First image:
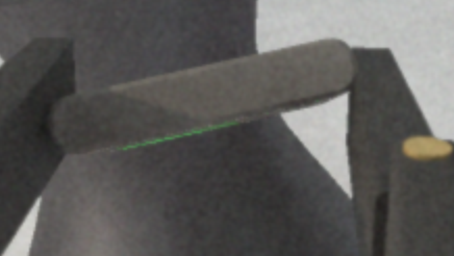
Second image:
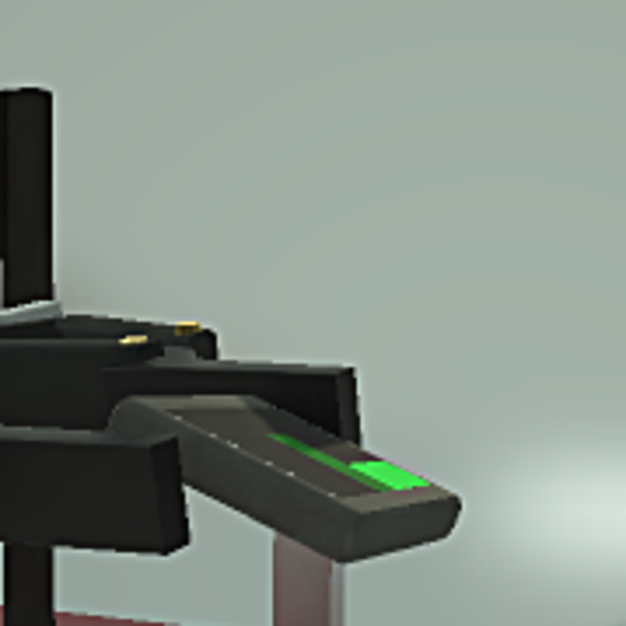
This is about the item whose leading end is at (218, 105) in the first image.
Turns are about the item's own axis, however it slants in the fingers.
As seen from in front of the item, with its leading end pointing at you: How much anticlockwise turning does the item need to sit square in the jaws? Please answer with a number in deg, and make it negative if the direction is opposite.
14.6
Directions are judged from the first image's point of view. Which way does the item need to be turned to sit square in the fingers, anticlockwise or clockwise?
clockwise
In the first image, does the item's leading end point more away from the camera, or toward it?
away
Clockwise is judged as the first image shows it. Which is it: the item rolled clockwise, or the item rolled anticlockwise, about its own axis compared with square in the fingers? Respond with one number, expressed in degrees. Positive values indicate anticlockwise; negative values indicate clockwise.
14.6
